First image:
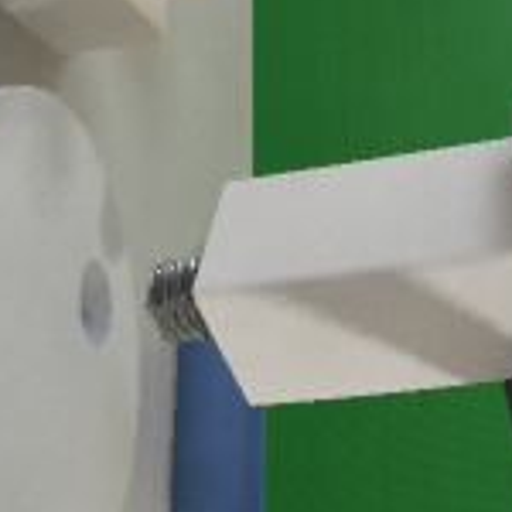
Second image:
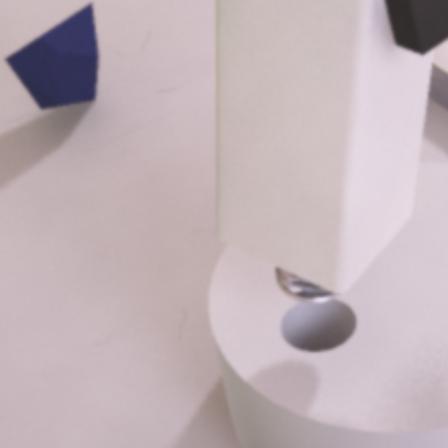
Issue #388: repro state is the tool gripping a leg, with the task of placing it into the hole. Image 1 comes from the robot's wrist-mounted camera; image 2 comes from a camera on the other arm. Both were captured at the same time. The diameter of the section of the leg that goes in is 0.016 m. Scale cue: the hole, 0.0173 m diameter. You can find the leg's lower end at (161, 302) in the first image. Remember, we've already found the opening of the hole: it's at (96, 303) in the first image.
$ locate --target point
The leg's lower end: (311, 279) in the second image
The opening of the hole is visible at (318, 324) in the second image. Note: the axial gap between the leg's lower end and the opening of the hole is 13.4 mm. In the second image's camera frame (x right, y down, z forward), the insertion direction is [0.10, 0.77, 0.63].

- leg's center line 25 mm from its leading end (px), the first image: (284, 288)
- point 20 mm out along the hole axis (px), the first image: (194, 299)
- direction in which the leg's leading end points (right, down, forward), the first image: [-0.95, 0.16, 0.26]
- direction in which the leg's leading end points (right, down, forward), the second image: [-0.06, 0.76, 0.65]
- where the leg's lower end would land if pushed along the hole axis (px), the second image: (317, 323)
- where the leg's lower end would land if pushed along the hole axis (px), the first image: (96, 305)
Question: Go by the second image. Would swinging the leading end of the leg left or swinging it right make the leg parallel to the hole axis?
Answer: right
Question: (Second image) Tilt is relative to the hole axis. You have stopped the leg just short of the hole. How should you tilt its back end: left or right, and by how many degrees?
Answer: Left, 9°
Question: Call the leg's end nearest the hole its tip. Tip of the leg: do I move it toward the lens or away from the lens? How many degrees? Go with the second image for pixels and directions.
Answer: Toward the lens, 2°
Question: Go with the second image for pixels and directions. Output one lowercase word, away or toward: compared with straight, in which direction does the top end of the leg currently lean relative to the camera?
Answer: toward
